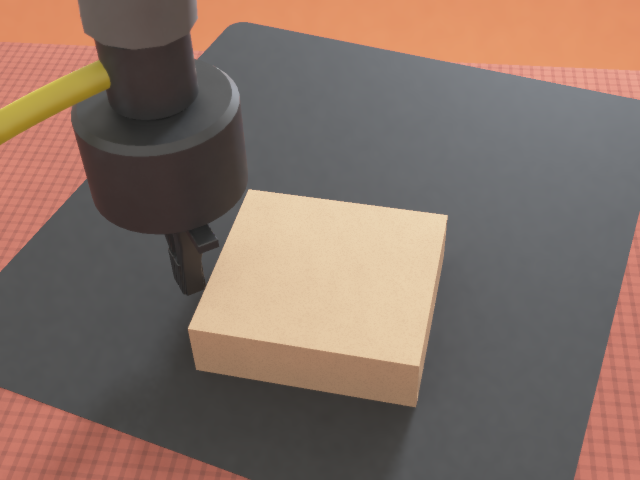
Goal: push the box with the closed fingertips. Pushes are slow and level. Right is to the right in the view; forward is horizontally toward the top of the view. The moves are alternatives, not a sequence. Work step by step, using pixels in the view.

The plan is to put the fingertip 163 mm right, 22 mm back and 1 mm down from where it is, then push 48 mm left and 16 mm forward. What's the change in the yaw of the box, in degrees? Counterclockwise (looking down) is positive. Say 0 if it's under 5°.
Center of mass: (325, 290)
Path: (463, 305) to (379, 286)
Looking along the push, its line passes 2 mm right of the center of mass.
That leaves almost no lever to turn it.
Answer: 0

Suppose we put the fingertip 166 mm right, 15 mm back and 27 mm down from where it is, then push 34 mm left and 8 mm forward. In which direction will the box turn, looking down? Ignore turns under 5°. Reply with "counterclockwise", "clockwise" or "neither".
Center of mass: (325, 290)
Path: (463, 325) to (405, 316)
Looking along the push, its line passes 1 mm right of the center of mass.
That leaves almost no lever to turn it.
Answer: neither

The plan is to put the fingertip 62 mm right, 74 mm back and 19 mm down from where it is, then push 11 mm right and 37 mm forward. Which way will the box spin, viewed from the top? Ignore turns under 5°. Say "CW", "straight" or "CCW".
Center of mass: (325, 290)
Path: (290, 399) to (311, 347)
Looking along the push, its line passes 3 mm right of the center of mass.
That leaves almost no lever to turn it.
Answer: straight

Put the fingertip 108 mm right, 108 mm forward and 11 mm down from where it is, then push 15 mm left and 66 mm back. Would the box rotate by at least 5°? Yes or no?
Center of mass: (325, 290)
Path: (362, 176) to (342, 242)
Looking along the push, its line passes 2 mm left of the center of mass.
That leaves almost no lever to turn it.
Answer: No

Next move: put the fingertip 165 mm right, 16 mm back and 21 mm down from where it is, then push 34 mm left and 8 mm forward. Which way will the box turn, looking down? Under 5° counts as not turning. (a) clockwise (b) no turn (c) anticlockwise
Center of mass: (325, 290)
Path: (462, 319) to (405, 311)
The line of the push goes through the center of mass.
That leaves almost no lever to turn it.
Answer: b
